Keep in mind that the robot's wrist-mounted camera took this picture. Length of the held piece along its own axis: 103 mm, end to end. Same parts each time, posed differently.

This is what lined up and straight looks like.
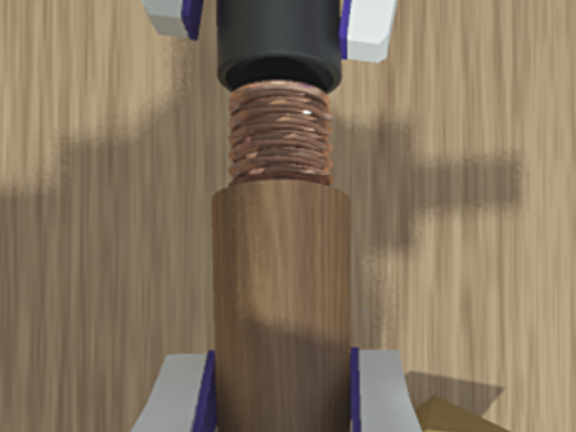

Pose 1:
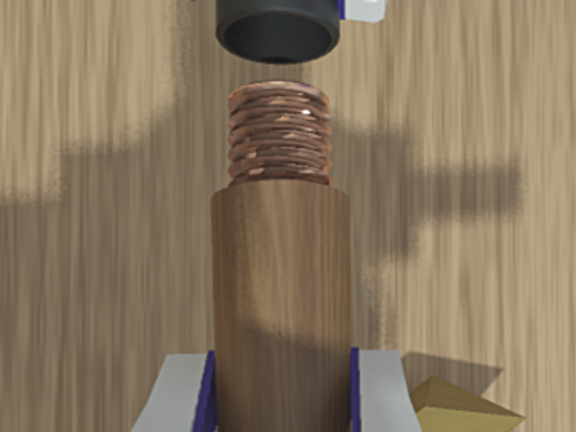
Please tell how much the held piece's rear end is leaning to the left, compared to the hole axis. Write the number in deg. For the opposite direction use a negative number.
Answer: 0
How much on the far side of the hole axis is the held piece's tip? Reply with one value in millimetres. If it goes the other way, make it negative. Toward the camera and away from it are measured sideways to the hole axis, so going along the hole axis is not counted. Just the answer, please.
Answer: -0.1
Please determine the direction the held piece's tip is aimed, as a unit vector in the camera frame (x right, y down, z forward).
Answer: [-0.03, -0.99, 0.12]

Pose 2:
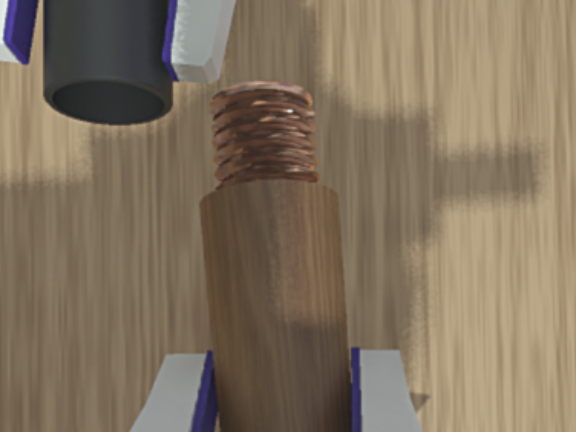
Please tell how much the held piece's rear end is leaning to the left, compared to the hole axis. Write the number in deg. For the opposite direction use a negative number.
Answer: -3
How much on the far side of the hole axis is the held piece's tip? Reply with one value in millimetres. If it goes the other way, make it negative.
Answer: -5.0
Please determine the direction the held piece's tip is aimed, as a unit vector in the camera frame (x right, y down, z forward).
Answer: [-0.09, -0.99, 0.11]

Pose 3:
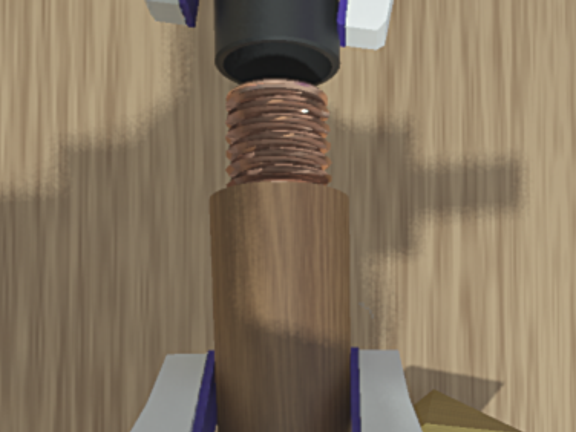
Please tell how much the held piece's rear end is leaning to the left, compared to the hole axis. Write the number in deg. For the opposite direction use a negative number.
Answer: -1
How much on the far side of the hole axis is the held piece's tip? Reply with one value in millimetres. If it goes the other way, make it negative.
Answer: -0.2
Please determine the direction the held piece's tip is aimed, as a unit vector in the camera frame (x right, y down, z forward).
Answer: [-0.03, -1.00, 0.09]

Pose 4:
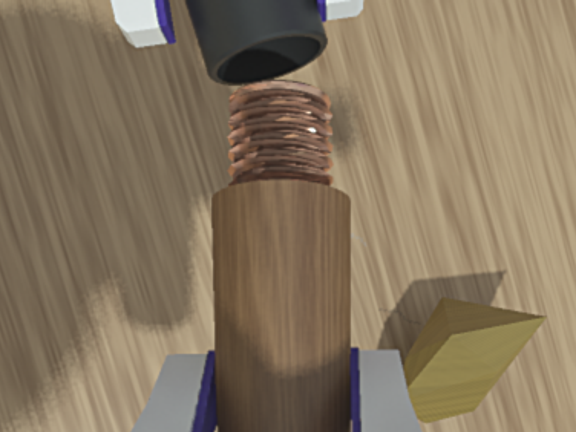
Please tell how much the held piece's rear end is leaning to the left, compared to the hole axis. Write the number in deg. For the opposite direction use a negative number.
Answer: 16
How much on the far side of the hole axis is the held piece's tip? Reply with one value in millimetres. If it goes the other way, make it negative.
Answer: 0.0
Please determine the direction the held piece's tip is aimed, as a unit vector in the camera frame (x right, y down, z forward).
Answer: [-0.03, -0.99, 0.12]

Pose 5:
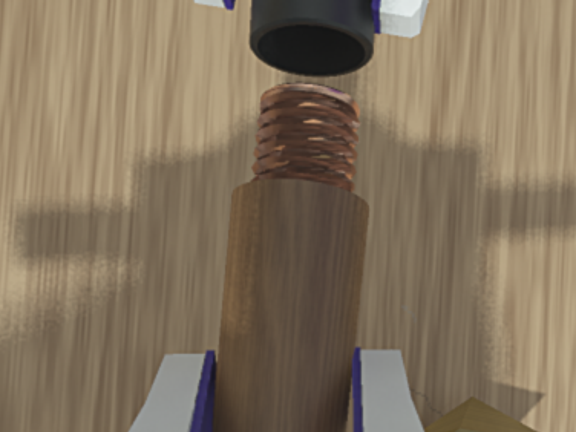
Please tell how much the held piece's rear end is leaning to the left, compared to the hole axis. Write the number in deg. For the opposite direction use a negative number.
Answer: 3
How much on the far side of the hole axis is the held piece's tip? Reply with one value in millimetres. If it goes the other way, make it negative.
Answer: 2.1
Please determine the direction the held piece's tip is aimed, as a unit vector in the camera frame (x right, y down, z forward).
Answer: [0.08, -0.99, 0.15]
